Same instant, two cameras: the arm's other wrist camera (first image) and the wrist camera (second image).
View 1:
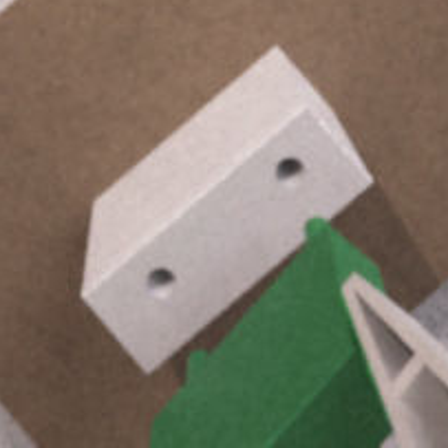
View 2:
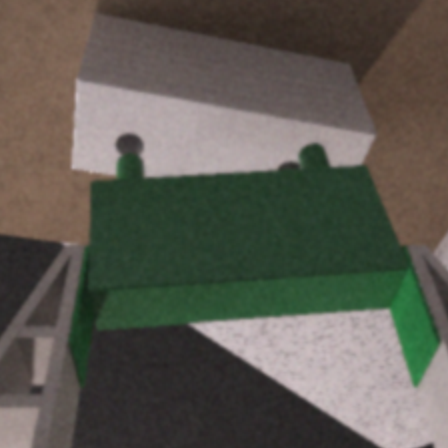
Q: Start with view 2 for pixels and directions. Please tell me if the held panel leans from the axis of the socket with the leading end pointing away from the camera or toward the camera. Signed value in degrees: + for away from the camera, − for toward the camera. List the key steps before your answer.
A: If it were straight, the held panel would be seen about 34° from end-on
It's seen about 40° from end-on
Its tail end leans 40 - 34 = 6° away from the camera, so its leading end points toward the camera
=> -6
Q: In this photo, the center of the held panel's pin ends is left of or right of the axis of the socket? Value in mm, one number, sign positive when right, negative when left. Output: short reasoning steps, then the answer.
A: Leading end at (221, 157), socket at (211, 159)
Gap along the axis ≈ 11.5 mm
Pushed straight in, it lands at (219, 128)
Its miss has a component of 9.9 px right
Scale that way ≈ 4.24 px/mm
Offset = 9.9 / 4.24 = 2.3 mm
=> 2.3
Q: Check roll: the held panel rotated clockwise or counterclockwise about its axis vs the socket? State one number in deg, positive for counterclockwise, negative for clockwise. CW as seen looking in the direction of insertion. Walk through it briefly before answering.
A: Across its leading end, its midline runs from (116, 163) to (324, 151)
Matched to the socket, that would run from (116, 146) to (318, 167)
So it's rolled about 11° counterclockwise
=> 11
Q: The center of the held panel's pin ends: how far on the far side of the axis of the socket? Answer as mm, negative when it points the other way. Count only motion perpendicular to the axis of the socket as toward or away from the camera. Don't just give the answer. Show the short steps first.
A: View 2: leading end at (221, 157), socket at (211, 159)
View 1: leading end at (258, 295), socket at (225, 227)
Let g be the gap along the axis, d the offset away from view 2's camera, and s the offset to the right in view 2
s ≈ 2.3 mm
In view 2 it looks -0.4 mm out along the axis: 0.57 g + 0.82 d - 0.01 s = -0.4
In view 1 it looks 12.6 mm out along the axis: 0.57 g - 0.57 d + 0.6 s = 12.6
Solving: g = 11.3 mm, d = -8.3 mm
=> -8.3
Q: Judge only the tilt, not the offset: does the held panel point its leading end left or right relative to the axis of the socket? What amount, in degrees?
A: left, 5°
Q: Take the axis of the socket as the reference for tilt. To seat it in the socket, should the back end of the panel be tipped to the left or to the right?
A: left
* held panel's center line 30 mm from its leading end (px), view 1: (268, 441)
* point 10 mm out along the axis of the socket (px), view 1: (231, 259)
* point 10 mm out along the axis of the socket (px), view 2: (212, 185)
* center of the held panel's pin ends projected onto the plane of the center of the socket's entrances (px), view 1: (250, 256)
